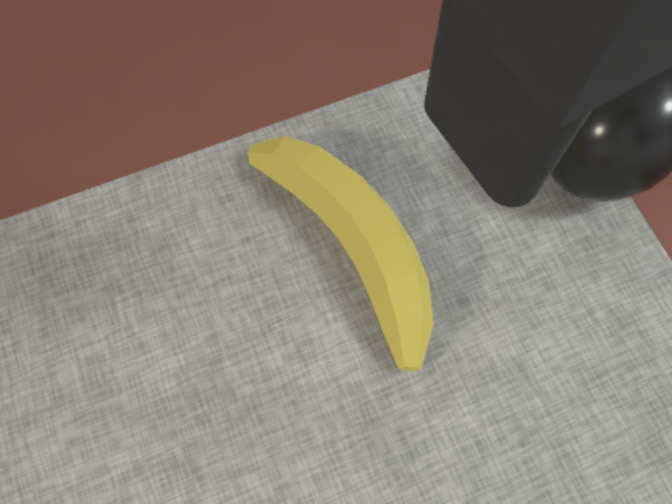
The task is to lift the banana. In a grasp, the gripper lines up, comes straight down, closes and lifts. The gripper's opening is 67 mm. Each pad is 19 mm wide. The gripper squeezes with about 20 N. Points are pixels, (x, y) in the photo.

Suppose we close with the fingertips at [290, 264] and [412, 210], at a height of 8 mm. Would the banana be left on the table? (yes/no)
no
